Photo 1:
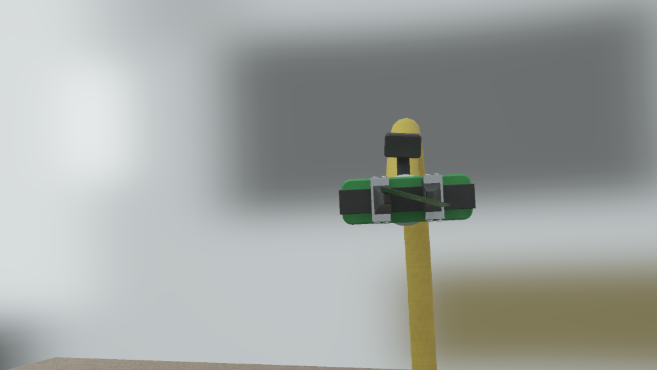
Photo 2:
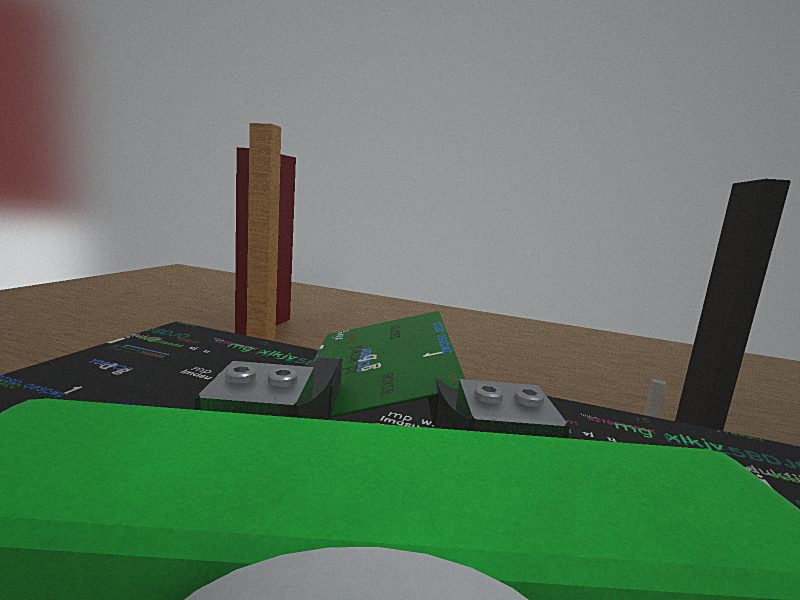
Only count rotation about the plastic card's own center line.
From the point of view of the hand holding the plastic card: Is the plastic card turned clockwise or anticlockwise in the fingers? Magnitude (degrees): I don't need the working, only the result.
17.4° anticlockwise
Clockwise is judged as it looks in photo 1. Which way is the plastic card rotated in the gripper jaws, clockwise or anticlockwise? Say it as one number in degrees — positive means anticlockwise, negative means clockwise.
-17.4
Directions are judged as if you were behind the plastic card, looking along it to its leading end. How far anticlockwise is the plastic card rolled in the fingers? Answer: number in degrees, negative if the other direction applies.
17.4
